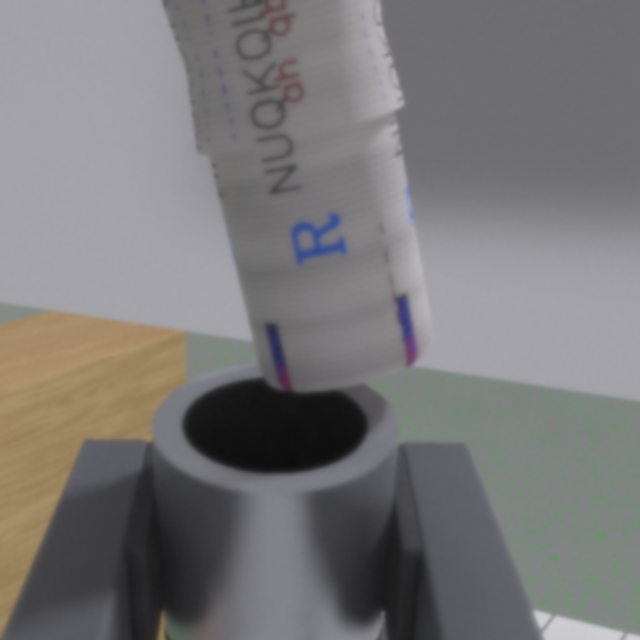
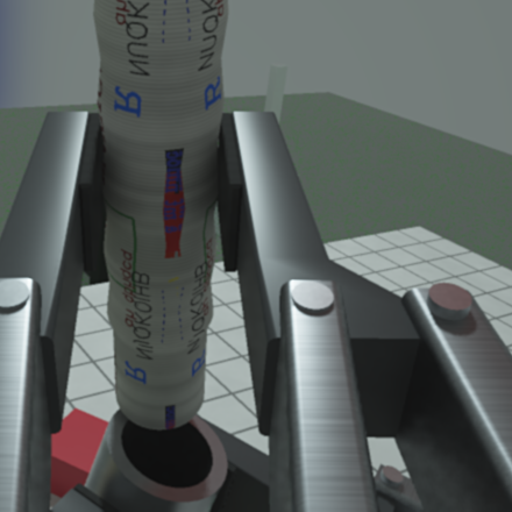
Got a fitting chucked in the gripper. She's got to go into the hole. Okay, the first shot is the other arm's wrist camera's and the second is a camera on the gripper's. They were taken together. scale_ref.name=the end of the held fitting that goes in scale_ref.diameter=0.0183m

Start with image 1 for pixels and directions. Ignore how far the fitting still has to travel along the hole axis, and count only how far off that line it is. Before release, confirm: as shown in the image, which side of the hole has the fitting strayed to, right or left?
Right

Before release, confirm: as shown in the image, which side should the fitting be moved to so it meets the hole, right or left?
Left

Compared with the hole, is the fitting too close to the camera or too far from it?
Too far

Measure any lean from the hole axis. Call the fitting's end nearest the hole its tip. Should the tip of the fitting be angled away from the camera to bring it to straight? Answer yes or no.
yes

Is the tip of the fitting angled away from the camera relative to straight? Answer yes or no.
no

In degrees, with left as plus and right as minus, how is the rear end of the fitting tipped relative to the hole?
+14°

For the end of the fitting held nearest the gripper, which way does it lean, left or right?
left
